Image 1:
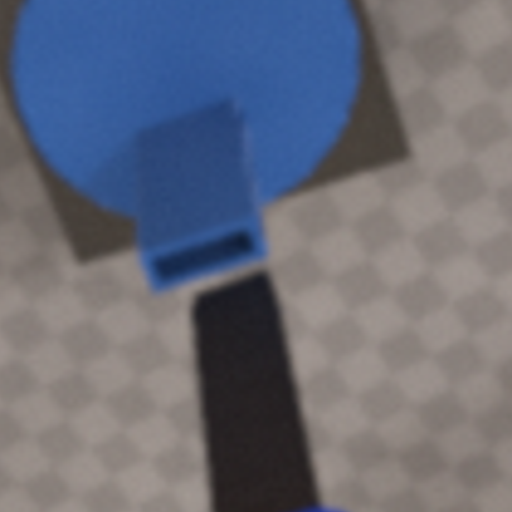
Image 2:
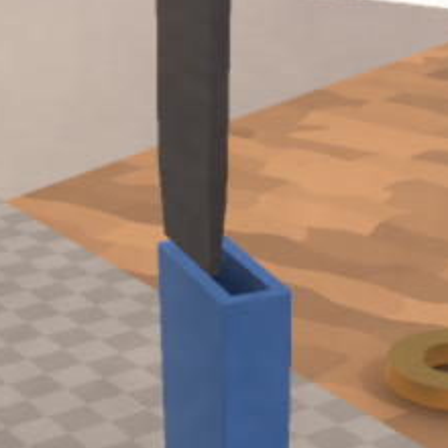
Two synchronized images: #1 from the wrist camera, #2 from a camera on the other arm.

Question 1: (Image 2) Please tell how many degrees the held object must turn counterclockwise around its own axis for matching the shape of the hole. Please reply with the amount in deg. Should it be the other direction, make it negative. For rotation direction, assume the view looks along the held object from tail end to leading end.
-1
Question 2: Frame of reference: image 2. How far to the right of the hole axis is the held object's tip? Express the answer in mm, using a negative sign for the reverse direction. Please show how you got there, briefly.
Leading end at (190,254), hole at (221,266)
Gap along the axis ≈ 3.0 mm
Pushed straight in, it lands at (191,282)
Its miss has a component of 30.4 px left
Scale that way ≈ 9.77 px/mm
Offset = 30.4 / 9.77 = 3.1 mm
=> -3.1
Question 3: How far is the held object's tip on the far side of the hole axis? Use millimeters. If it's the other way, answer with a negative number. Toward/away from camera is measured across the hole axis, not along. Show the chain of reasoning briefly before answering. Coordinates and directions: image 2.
Image 2: leading end at (190,254), hole at (221,266)
Image 1: leading end at (230,283), hole at (203,255)
Let g be the gap along the axis, d the offset away from image 2's camera, and s the offset to the right in image 2
s ≈ -3.1 mm
In image 2 it looks 1.3 mm out along the axis: 0.94 g + 0.35 d = 1.3
In image 1 it looks 3.8 mm across the axis (right is positive): -0.99 d + 0.12 s = 3.8
Solving: g = 3.0 mm, d = -4.2 mm
=> -4.2
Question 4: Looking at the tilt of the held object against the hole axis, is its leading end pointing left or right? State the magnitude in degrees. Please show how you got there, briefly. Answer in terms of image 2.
Leading end at (190,254)
20 mm back along its center line: (191,47)
If it were straight, that would be at (186,46)
The difference has a component of 5.5 px right
At about 10.85 px/mm, that's 5.5 / 10.85 = 0.5 mm
Its tail end leans asin(0.5 / 20) = 1° that way, so its leading end points left
=> 1 degree left
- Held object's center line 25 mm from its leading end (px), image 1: (244,368)
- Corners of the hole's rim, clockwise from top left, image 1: (150,259), (247,228), (256,251), (159,282)
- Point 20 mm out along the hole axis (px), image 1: (209,323)
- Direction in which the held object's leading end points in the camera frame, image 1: [0.00, -0.43, 0.90]
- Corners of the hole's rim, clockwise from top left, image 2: (175,245), (213,239), (271,289), (231,296)
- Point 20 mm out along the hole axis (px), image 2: (219,67)
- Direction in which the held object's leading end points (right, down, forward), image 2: [0.00, 0.84, 0.54]
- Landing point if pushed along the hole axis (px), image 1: (229,273)
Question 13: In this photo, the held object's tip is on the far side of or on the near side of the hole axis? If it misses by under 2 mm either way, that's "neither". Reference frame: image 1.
Far side
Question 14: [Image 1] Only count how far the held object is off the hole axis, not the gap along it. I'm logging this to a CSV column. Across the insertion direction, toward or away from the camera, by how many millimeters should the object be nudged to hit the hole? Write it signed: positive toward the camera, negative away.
3.6
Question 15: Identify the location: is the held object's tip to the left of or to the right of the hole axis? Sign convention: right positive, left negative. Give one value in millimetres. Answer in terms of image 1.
3.8
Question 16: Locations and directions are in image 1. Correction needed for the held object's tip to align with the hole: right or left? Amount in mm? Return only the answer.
3.8 mm left
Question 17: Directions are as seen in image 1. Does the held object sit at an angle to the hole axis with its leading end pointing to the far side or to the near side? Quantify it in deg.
1 degree to the far side
